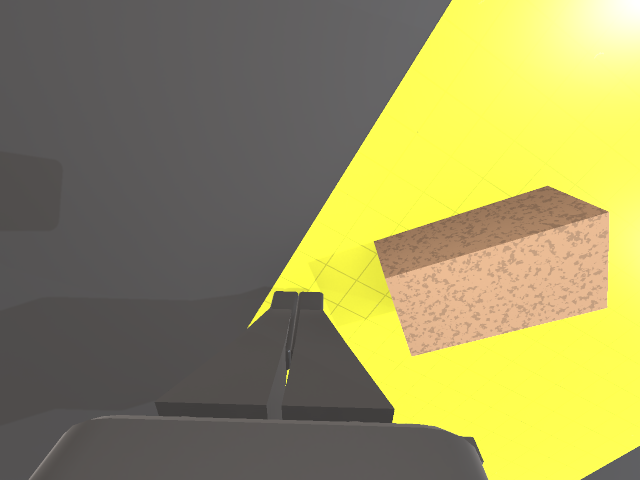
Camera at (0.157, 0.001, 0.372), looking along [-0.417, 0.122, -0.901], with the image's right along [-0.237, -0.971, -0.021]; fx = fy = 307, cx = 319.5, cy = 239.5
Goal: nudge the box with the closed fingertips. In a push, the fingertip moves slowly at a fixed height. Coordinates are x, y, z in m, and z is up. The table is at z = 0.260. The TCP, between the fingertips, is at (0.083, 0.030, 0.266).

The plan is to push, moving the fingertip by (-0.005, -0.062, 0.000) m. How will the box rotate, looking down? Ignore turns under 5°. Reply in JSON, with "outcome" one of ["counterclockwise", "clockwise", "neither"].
{"outcome": "counterclockwise"}

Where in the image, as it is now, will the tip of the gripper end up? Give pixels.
(448, 282)

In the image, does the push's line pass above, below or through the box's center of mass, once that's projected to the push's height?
Below it

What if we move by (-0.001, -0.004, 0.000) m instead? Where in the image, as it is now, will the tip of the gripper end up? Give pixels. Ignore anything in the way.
(307, 300)

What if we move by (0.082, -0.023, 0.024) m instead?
(290, 63)
